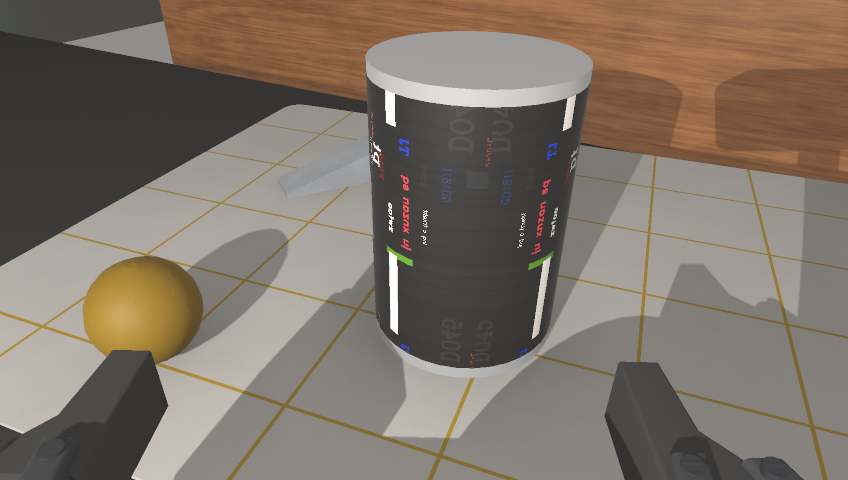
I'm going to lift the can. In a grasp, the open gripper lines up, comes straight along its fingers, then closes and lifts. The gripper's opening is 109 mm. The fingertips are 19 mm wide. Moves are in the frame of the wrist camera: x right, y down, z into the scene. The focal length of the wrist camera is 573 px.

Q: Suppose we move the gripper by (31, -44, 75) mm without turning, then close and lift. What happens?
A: It's held firmly, and lifts cleanly.

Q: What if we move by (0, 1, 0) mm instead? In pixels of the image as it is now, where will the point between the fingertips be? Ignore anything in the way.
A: (384, 388)

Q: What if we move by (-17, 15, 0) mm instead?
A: (314, 446)
